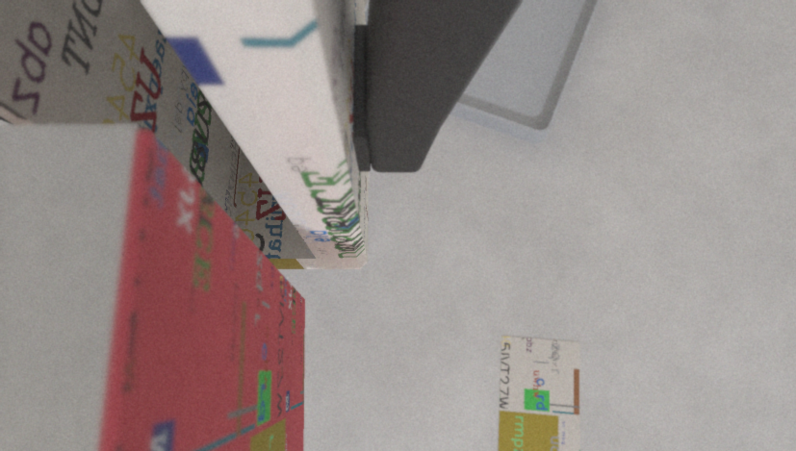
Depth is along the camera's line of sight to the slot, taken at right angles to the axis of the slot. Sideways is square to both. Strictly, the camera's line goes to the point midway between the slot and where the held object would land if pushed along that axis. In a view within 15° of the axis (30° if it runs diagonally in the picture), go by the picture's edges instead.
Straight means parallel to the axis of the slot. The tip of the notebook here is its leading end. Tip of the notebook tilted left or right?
Left

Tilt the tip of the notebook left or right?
Right

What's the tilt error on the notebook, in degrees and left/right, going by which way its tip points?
2.1° left

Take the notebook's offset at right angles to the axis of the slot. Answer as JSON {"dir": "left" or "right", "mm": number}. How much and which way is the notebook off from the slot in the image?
{"dir": "right", "mm": 2}

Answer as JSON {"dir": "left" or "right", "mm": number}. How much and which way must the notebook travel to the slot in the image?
{"dir": "left", "mm": 2}

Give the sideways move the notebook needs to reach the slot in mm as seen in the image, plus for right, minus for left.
-2 mm

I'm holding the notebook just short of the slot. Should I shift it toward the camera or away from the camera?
I should shift it toward the camera.

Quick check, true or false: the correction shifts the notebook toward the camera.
True
